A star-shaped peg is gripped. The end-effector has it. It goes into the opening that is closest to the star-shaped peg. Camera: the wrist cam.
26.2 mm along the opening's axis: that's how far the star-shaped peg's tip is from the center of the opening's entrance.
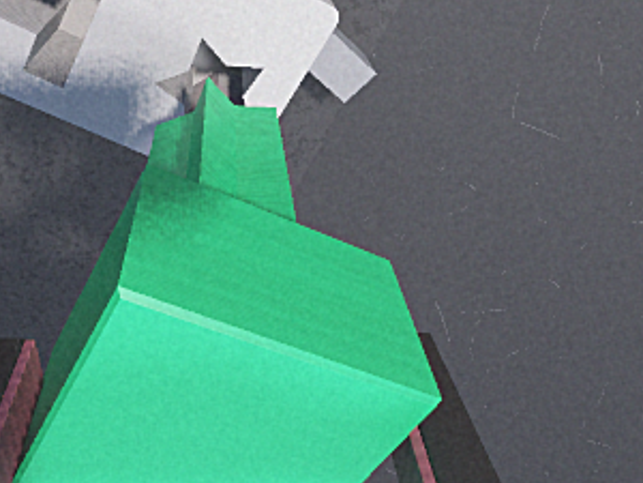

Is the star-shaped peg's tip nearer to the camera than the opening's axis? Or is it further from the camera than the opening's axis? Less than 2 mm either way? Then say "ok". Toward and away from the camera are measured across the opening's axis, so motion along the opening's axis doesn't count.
further
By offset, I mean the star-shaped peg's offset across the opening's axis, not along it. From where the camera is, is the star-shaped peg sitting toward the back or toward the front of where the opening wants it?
back
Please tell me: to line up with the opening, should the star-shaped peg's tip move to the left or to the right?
left
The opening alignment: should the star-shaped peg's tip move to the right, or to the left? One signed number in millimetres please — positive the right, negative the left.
-3
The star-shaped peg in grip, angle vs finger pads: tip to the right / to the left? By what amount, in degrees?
0°
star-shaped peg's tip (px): [219, 133]
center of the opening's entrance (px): [211, 91]
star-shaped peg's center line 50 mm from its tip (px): [216, 226]
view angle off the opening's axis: 25°
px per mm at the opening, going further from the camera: 2.3
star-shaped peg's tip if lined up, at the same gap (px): [210, 124]
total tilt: 0°
